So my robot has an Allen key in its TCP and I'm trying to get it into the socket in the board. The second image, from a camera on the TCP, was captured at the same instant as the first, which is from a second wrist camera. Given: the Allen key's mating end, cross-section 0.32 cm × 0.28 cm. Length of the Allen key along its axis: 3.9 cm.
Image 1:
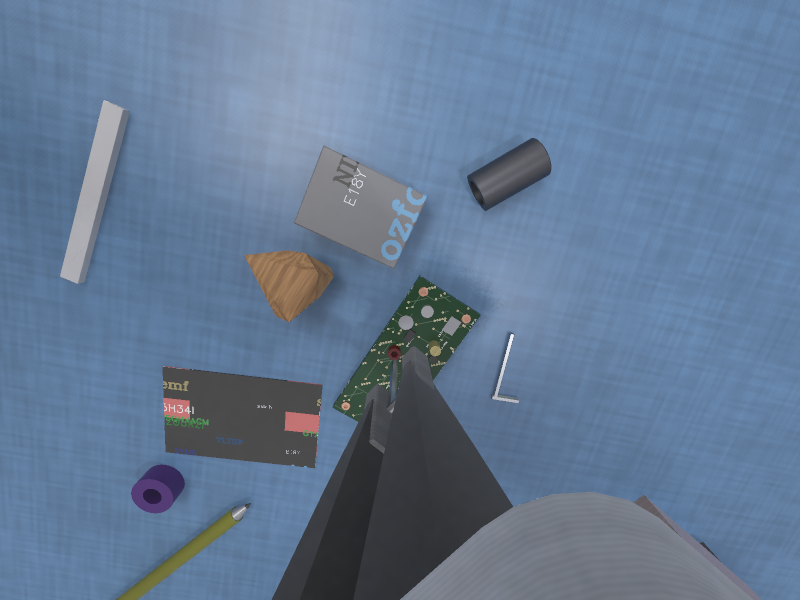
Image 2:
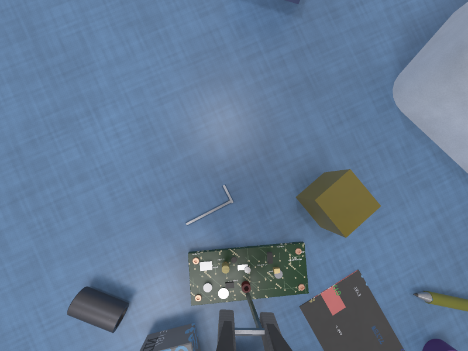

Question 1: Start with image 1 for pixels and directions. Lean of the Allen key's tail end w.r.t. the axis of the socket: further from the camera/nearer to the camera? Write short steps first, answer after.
Tip at (394, 361)
30 mm back along its center line: (392, 396)
If it were straight, that would be at (394, 392)
The difference has a component of 3.3 px further from the camera
At about 2.2 px/mm, that's 3.3 / 2.2 = 1.5 mm
Its tail end leans asin(1.5 / 30) = 3° that way, so its tip points nearer to the camera
=> further
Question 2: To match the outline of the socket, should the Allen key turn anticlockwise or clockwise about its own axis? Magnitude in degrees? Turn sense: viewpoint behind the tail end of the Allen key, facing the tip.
Unclear from this view: somewhere between 4 deg clockwise and 36 deg anticlockwise. I'd look again from closer, or from another side.
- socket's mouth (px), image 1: (394, 354)
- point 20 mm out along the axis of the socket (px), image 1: (394, 372)
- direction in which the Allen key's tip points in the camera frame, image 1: [0.01, -0.31, 0.95]
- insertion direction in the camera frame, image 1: [-0.01, -0.26, 0.97]
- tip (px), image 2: (247, 294)
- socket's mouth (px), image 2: (246, 288)
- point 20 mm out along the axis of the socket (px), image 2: (250, 304)
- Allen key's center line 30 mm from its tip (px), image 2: (257, 322)
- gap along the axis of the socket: 8.7 mm
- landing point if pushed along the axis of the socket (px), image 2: (246, 288)
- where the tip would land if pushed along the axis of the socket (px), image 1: (394, 354)
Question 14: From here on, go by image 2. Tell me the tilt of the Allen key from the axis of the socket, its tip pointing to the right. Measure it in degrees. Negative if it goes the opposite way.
-3
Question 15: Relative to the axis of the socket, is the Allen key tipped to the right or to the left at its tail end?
right
